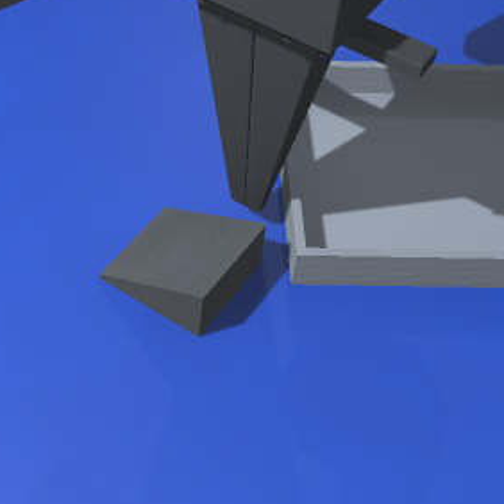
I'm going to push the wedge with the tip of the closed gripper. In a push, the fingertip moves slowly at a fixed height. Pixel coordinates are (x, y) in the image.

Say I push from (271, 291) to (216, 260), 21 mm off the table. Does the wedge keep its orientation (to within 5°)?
Yes.
